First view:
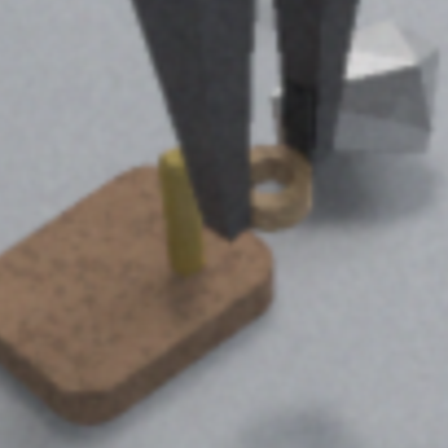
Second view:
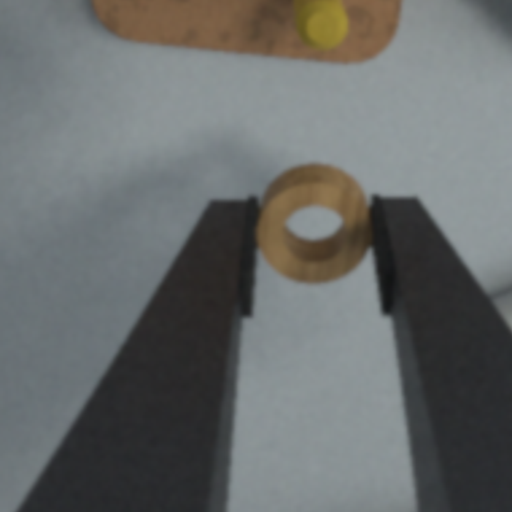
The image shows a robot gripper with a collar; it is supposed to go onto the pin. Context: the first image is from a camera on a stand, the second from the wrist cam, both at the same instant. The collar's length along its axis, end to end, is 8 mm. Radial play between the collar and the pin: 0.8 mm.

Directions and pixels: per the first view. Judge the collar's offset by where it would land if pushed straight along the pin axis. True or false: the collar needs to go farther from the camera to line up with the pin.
True
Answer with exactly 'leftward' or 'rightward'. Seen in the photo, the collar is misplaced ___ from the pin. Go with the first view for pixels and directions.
rightward
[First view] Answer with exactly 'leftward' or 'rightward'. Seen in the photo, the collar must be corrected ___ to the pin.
leftward
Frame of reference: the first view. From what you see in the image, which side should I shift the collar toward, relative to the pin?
The left
